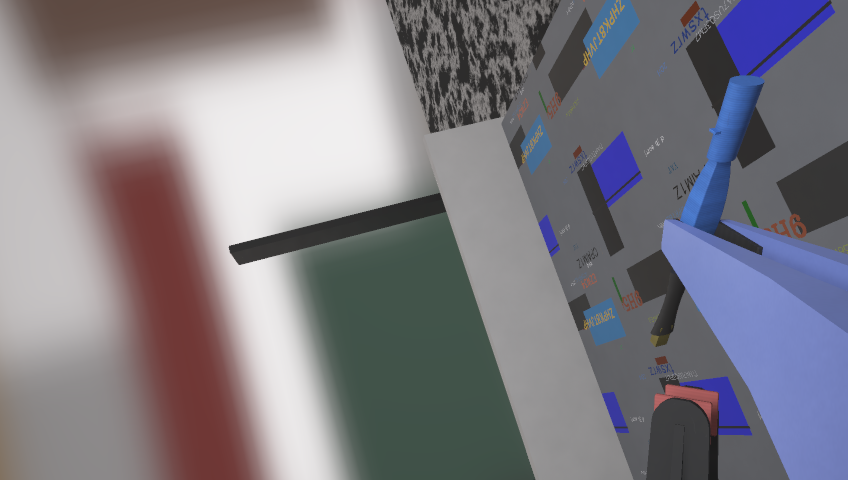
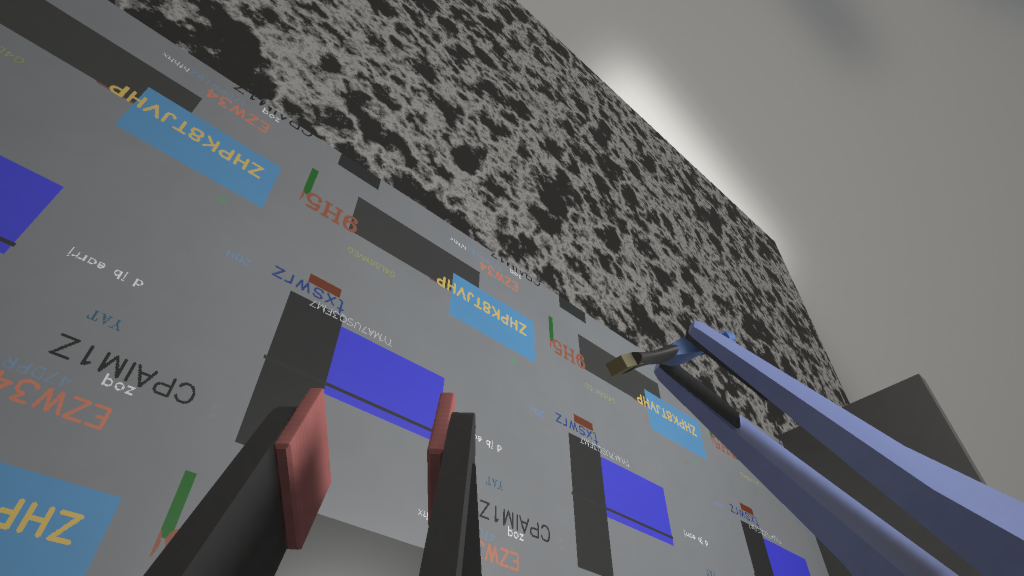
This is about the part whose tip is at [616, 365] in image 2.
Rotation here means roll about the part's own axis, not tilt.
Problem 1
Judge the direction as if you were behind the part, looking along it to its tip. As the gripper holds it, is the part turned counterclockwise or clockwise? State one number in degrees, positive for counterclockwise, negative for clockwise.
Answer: 17.6
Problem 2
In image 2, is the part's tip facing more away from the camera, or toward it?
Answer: toward
